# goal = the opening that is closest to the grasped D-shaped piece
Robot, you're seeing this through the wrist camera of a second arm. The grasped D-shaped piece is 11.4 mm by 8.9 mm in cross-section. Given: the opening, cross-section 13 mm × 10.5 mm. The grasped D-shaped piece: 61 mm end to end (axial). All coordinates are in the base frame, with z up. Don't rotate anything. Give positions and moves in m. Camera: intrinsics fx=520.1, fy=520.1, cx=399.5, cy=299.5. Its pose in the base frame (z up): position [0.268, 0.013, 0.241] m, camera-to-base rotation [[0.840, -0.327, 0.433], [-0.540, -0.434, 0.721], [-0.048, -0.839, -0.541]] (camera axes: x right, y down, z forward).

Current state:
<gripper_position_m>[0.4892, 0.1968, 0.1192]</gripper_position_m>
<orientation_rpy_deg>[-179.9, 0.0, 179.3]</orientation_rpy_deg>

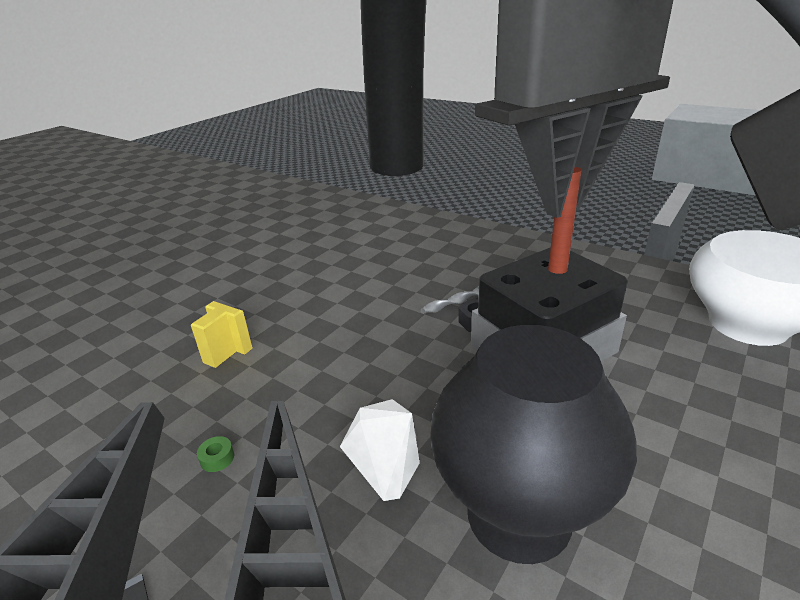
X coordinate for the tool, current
0.4892 m
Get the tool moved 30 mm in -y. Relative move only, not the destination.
[0.0000, -0.0300, 0.0000]
